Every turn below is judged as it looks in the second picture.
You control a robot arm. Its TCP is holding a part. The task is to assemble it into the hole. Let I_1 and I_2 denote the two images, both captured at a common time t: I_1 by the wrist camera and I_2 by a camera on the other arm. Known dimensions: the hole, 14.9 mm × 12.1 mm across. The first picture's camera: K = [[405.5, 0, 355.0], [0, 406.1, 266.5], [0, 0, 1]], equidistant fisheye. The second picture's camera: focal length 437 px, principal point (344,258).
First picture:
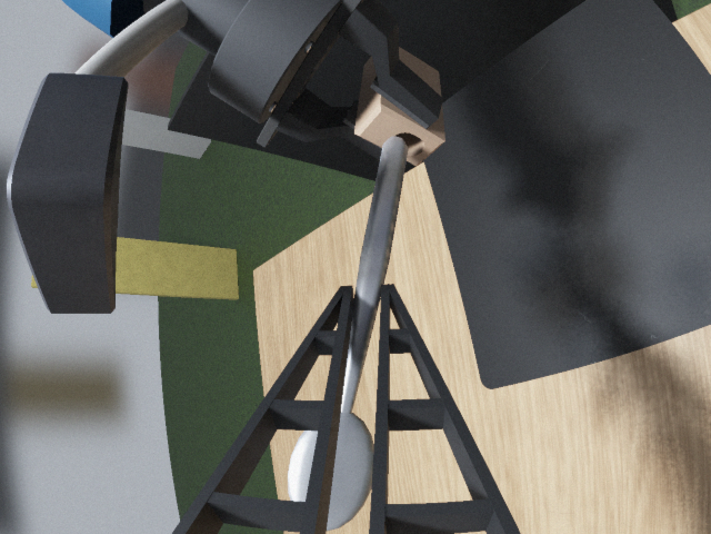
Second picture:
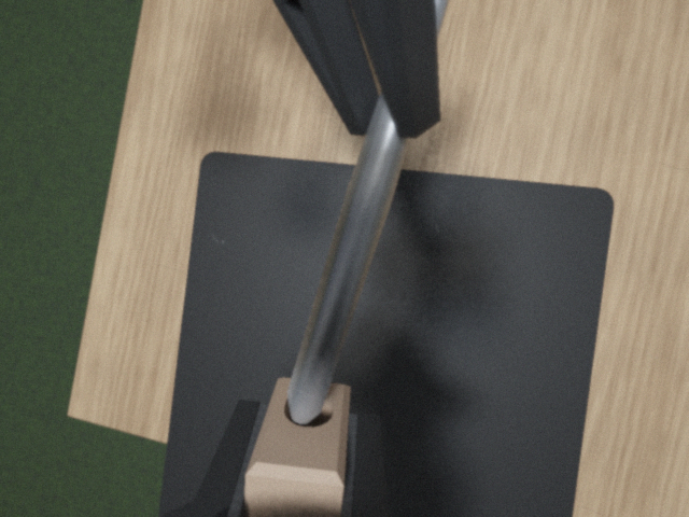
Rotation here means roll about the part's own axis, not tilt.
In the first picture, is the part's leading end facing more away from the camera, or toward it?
away
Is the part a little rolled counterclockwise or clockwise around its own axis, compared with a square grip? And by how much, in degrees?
clockwise, 17°
